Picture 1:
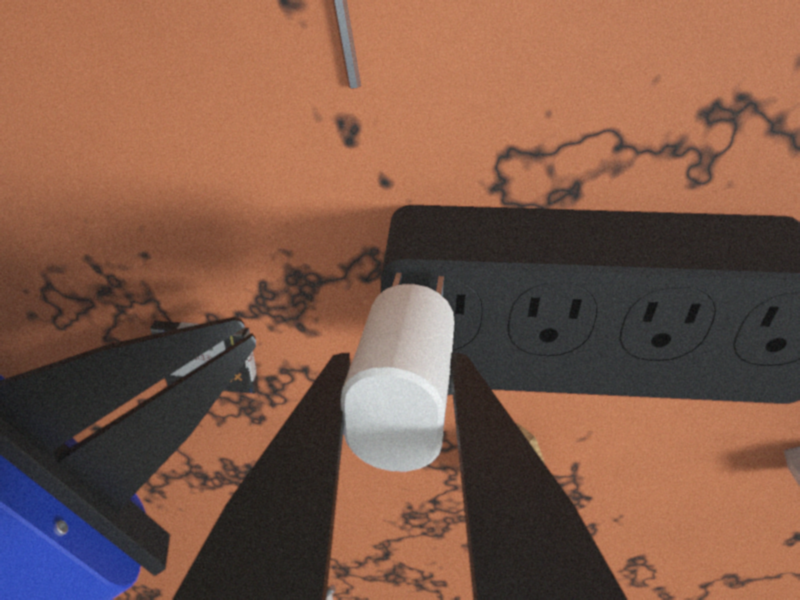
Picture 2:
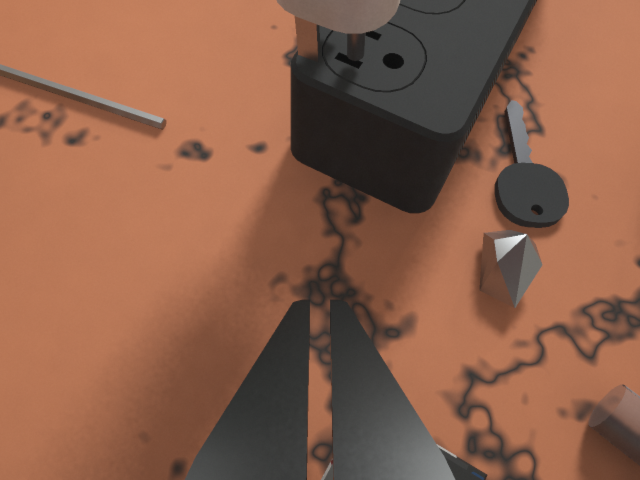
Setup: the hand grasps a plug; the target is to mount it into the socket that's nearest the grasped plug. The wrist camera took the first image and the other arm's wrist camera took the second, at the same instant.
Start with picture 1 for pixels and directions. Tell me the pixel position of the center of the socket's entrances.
[439, 316]
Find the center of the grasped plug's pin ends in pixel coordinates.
[419, 297]
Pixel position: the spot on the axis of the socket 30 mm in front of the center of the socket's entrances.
[438, 383]
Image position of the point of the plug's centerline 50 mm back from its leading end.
[393, 414]
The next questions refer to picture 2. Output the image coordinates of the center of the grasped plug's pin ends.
[336, 48]
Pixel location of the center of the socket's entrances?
[374, 53]
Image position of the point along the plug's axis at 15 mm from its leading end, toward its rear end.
[336, 4]
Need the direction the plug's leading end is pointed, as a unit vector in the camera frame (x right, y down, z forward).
[0.03, 0.41, 0.91]
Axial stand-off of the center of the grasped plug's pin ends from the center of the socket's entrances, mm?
3 mm
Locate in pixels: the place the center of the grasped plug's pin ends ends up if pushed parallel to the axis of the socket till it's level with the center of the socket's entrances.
[335, 55]
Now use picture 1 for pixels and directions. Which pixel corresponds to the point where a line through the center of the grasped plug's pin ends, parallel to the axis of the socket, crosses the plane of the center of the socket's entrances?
[419, 292]
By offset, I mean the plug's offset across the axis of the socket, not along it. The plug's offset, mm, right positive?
-6 mm
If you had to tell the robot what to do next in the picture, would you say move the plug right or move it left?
I'd say move it right.
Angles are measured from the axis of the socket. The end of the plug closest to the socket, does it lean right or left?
It leans right.
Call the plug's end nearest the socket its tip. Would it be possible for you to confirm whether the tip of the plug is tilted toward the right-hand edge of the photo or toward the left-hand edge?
It is tilted toward the right-hand edge.
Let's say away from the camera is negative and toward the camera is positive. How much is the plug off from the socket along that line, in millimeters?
+9 mm
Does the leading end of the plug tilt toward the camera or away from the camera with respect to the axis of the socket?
Away
